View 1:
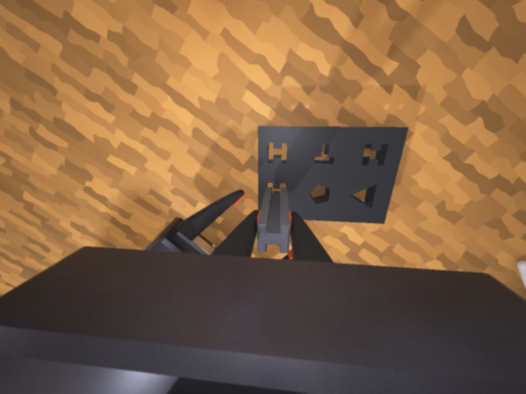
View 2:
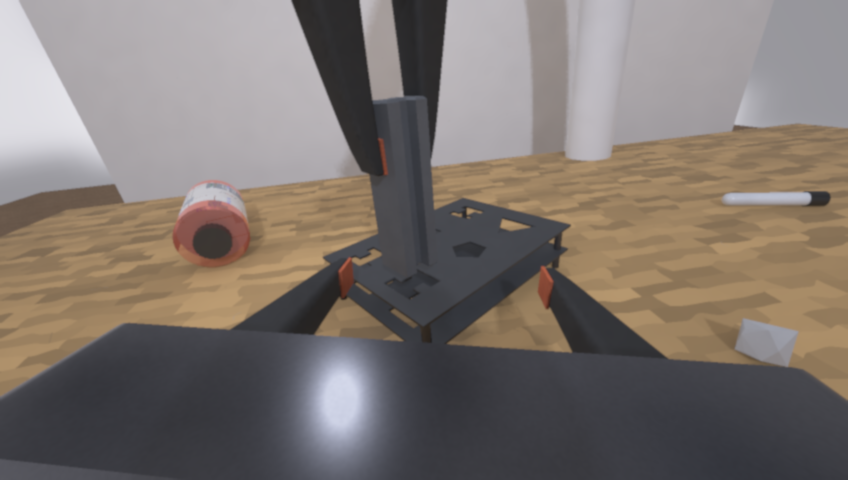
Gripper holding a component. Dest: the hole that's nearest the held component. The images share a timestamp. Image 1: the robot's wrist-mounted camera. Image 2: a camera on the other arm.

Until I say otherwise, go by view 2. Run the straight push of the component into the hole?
Yes. It's lined up and straight, so push it straight in.
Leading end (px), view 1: [275, 196]
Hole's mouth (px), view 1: [276, 192]
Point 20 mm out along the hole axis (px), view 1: [275, 199]
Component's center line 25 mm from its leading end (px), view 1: [275, 205]
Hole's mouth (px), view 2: [412, 281]
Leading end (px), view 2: [410, 264]
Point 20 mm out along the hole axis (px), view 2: [408, 249]
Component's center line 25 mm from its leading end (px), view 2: [405, 221]
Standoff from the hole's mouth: 11 mm
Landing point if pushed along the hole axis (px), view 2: [412, 281]
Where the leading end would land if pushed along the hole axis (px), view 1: [276, 193]
